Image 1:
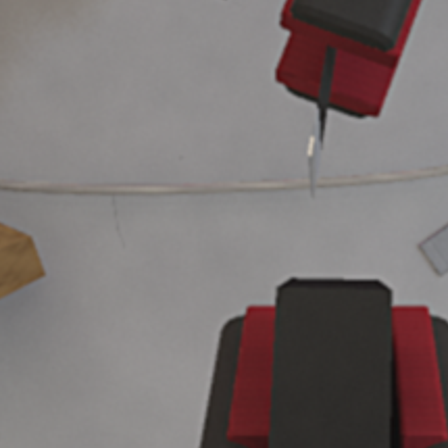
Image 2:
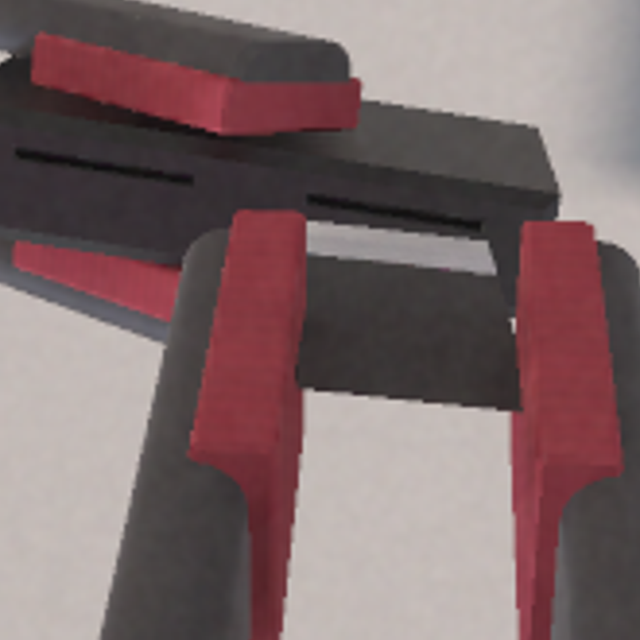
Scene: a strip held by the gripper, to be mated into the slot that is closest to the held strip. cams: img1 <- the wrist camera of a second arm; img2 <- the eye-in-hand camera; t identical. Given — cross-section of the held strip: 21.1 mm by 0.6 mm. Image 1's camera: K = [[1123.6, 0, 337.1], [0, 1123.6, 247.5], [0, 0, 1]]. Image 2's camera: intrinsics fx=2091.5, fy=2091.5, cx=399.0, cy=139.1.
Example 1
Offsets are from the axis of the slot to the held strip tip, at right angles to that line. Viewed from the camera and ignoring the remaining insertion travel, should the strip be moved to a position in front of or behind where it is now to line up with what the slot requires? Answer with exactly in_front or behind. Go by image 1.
behind
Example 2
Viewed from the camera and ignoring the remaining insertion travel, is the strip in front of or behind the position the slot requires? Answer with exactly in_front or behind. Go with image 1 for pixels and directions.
in_front
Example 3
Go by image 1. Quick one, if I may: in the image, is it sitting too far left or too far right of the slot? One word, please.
left
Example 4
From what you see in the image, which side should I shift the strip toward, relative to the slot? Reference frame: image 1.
The right
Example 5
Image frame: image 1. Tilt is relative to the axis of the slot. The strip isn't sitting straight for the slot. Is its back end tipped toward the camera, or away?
Away
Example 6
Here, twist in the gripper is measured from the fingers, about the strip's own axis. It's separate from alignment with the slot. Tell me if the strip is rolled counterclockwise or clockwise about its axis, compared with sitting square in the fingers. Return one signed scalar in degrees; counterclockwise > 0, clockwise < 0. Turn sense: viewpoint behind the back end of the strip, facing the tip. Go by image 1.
-6
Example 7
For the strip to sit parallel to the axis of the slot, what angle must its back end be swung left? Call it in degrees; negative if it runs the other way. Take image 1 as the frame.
+6
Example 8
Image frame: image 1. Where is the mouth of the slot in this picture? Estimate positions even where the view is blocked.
[329, 345]
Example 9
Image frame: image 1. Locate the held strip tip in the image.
[311, 177]
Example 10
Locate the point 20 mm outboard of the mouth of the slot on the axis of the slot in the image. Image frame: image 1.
[332, 244]
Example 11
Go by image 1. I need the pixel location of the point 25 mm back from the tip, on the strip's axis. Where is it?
[329, 66]
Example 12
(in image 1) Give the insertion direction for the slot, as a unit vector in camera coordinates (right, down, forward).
[-0.03, 0.96, -0.26]
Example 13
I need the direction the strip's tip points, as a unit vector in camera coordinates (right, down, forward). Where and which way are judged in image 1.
[-0.14, 0.93, -0.34]
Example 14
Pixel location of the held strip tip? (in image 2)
[389, 232]
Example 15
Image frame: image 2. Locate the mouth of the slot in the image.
[395, 212]
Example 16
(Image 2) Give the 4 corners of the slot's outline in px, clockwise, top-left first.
[308, 194], [484, 222], [482, 230], [307, 203]
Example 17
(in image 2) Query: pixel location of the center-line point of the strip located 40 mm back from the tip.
[414, 381]
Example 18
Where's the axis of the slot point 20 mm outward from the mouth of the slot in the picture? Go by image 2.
[394, 249]
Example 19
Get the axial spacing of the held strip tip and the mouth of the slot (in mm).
33.1 mm
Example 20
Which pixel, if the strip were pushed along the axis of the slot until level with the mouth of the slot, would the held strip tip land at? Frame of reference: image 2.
[392, 174]
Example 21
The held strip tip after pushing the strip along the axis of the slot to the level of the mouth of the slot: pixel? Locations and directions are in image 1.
[304, 343]
